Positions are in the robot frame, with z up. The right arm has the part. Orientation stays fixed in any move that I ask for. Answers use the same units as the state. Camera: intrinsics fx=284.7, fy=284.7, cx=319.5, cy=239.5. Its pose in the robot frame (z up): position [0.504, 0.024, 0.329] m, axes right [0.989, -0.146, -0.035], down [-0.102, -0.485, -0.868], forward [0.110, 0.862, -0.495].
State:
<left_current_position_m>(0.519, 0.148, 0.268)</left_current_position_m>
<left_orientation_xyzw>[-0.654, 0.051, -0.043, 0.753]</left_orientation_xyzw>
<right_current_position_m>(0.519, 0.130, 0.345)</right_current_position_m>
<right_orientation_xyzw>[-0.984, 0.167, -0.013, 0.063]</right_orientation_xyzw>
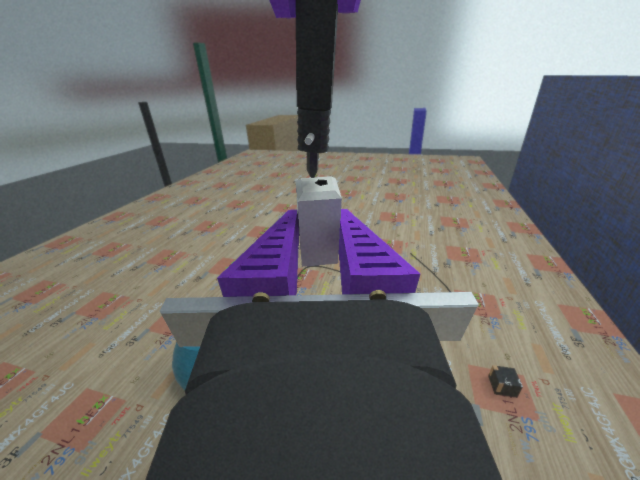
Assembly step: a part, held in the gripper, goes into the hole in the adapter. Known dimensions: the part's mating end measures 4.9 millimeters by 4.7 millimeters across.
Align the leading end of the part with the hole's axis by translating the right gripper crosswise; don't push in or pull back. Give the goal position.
(0.523, 0.128, 0.345)
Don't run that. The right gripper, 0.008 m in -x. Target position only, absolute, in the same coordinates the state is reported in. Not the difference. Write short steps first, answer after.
Now at (0.519, 0.130, 0.345)
Move by (-0.008, 0.000, 0.000)
x: 0.519 - 0.008 = 0.511
y: 0.130 + 0.000 = 0.130
z: 0.345 + 0.000 = 0.345
=> (0.511, 0.130, 0.345)
